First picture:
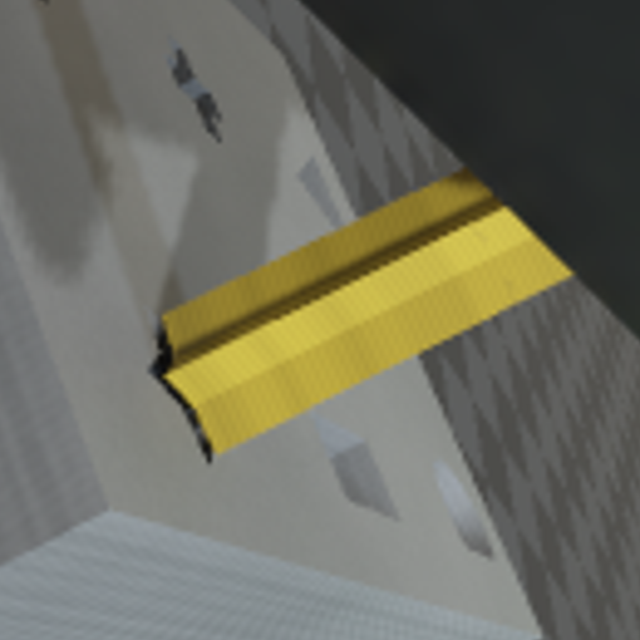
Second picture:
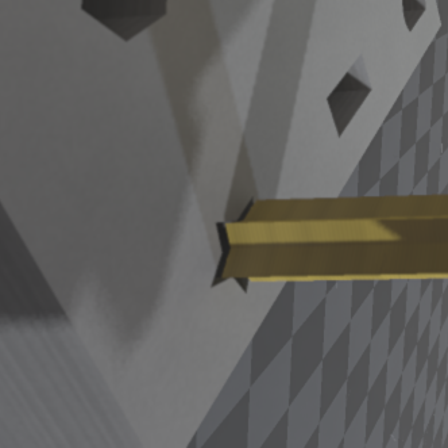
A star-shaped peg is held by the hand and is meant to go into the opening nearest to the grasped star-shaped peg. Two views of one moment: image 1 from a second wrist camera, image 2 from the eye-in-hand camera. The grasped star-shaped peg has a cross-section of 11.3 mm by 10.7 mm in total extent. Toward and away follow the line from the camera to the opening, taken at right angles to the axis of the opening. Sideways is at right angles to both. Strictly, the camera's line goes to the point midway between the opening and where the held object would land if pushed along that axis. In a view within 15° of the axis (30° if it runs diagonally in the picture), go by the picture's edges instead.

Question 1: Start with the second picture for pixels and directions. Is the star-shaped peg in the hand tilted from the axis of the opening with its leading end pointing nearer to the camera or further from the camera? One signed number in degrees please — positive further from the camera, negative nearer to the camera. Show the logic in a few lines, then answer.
If it were straight, the star-shaped peg would be seen about 57° from end-on
It's seen about 57° from end-on
Its rear end leans 57 - 57 = 0°
Final answer: 0
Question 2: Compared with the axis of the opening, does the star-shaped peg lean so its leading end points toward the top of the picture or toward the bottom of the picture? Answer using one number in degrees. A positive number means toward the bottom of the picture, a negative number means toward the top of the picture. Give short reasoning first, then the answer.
Leading end at (244, 242)
20 mm back along its center line: (379, 239)
If it were straight, that would be at (379, 236)
The difference has a component of 3.2 px toward the bottom of the picture
At about 7.71 px/mm, that's 3.2 / 7.71 = 0.4 mm
Its rear end leans asin(0.4 / 20) = 1° that way, so its leading end points toward the top of the picture
Final answer: -1
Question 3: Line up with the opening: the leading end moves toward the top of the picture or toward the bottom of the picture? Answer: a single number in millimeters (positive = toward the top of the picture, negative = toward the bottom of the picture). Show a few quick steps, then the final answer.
Leading end at (244, 242), opening at (240, 247)
Gap along the axis ≈ 0.3 mm
Pushed straight in, it lands at (243, 242)
Its miss has a component of 4.0 px toward the top of the picture
Scale that way ≈ 7.7 px/mm
Offset = 4.0 / 7.7 = 0.5 mm
Final answer: -0.5
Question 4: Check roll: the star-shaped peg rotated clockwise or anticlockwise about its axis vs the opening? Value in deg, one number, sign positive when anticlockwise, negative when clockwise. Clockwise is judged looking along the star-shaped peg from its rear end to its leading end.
+2
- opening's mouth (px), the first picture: (188, 388)
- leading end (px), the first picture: (196, 389)
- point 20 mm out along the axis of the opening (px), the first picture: (453, 254)
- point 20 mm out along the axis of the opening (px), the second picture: (375, 240)
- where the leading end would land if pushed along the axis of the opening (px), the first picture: (193, 391)
